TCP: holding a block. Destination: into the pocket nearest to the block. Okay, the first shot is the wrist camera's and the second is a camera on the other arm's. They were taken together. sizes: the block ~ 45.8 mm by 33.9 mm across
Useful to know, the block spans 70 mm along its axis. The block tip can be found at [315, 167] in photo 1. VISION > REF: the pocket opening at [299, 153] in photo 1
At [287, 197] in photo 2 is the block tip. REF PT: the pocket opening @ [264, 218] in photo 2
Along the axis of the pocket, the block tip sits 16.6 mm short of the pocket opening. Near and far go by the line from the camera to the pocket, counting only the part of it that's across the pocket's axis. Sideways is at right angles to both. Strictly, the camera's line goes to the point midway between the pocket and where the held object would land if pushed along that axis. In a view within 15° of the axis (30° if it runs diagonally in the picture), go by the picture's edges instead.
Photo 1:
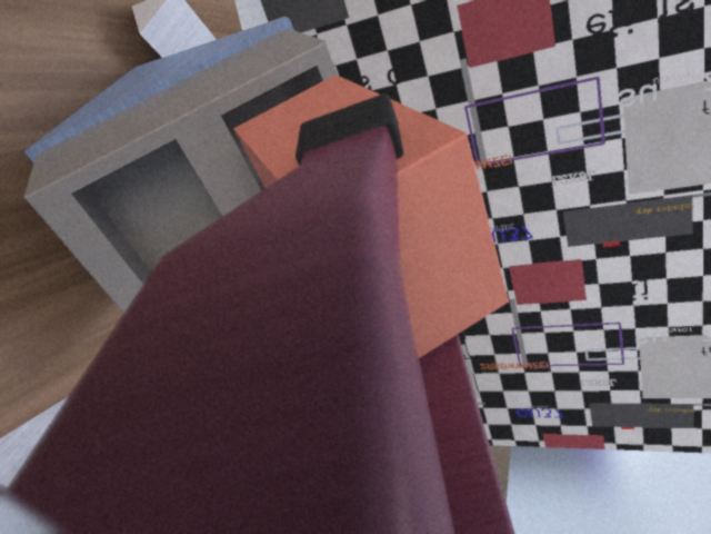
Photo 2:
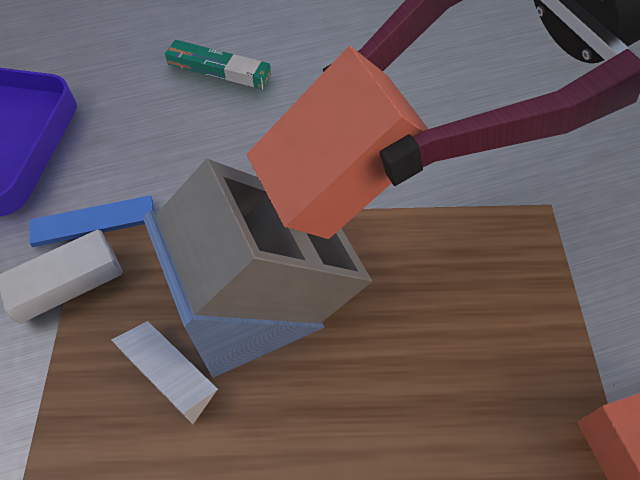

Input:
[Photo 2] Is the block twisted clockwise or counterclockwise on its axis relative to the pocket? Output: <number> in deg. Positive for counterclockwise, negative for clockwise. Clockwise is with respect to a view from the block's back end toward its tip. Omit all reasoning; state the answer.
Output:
0
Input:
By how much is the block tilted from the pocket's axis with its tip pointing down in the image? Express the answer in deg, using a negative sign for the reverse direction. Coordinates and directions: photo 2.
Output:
0
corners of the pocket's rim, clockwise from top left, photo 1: [220, 115], [317, 64], [365, 185], [283, 231]
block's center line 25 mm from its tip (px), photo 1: [345, 194]
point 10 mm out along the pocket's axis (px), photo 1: [308, 162]
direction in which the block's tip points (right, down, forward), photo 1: [-0.39, -0.45, 0.80]
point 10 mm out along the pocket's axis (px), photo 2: [278, 206]
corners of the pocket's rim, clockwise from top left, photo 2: [223, 176], [269, 192], [305, 260], [259, 250]
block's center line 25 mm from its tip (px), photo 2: [323, 163]
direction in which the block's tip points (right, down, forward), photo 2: [-0.69, 0.61, 0.39]
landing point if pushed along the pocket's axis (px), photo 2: [265, 219]
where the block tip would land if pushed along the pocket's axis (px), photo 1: [298, 153]
